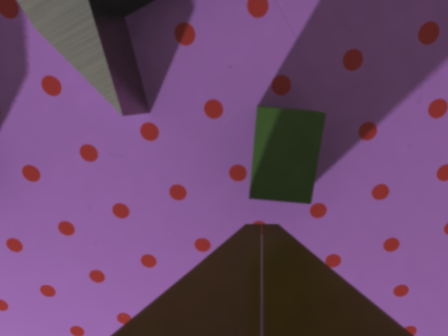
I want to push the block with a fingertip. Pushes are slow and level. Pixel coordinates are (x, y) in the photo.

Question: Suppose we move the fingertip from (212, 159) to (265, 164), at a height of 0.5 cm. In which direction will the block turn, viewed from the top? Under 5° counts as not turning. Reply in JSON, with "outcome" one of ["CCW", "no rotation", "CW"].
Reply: {"outcome": "CCW"}
